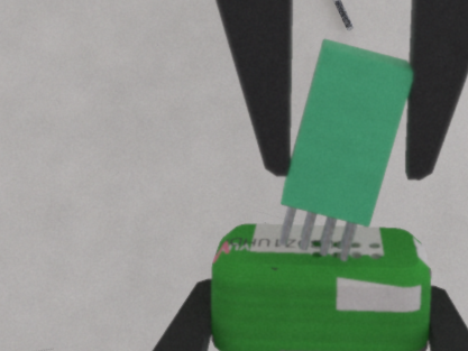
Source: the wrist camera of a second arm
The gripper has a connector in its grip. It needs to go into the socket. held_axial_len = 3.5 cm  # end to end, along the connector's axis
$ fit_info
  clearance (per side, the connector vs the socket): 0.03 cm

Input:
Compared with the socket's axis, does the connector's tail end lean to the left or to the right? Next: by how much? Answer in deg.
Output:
14° right
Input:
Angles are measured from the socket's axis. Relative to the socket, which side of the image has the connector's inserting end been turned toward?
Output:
Left
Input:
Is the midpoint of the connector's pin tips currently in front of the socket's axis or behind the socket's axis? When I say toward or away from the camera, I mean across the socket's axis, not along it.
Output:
in front
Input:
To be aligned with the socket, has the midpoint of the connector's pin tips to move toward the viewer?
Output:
no
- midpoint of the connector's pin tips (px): (313,245)
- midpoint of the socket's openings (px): (346,249)
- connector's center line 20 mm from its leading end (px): (344,137)
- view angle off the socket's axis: 61°
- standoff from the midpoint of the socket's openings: 4 mm
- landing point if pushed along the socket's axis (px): (313,265)
